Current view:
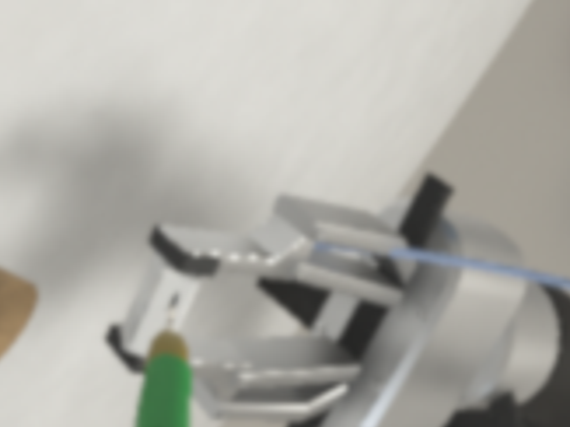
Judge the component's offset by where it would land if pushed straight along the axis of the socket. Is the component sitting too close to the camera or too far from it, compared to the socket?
Too close
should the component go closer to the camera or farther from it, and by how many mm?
farther from the camera, 11.4 mm
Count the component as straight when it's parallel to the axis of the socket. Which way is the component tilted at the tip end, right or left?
Right
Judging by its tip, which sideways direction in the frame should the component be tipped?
Left
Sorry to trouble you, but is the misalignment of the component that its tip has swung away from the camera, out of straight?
Yes
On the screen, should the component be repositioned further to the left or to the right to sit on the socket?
It should be repositioned further to the right.
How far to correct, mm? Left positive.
-1.7 mm
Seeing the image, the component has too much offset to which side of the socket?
The left
